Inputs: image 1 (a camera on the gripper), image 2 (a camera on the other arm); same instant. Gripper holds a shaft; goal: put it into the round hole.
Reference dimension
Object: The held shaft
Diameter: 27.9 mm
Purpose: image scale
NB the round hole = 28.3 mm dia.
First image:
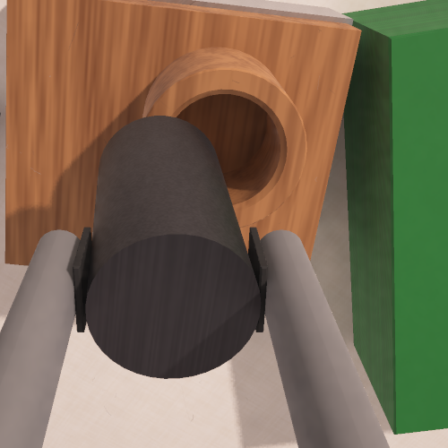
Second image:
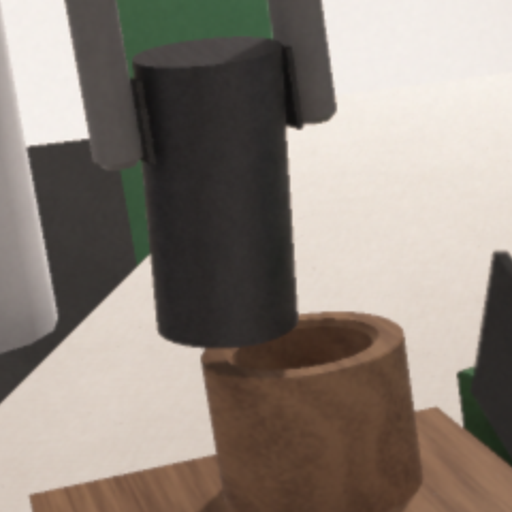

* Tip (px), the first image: (159, 173)
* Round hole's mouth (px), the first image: (222, 153)
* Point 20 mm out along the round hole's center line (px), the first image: (229, 182)
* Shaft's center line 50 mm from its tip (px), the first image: (172, 294)
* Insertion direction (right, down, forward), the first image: [0.00, -0.42, 0.91]
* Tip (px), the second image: (227, 323)
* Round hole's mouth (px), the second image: (300, 343)
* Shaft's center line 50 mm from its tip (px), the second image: (207, 75)
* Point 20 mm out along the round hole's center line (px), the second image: (286, 248)
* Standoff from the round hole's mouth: 9 mm
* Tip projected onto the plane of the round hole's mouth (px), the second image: (233, 363)
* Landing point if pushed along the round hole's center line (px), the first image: (159, 162)
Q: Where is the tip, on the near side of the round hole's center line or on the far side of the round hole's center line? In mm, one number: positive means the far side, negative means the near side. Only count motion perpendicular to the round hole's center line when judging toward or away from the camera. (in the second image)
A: -7
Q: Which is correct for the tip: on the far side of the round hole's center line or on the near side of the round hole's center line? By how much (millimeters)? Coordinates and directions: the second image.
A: Near side, 7 mm
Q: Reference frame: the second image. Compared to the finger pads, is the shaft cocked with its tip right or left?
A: Left
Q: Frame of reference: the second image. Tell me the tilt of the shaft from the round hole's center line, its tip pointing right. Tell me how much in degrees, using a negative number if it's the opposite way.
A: -4.5
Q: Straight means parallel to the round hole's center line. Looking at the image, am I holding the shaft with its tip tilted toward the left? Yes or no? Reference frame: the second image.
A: Yes
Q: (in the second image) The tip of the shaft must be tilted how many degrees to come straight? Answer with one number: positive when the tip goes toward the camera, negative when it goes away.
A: +3.1°
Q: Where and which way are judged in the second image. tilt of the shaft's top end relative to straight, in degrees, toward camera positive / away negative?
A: +3.1°
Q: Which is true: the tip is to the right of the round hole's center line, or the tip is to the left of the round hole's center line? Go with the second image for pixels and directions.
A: Left
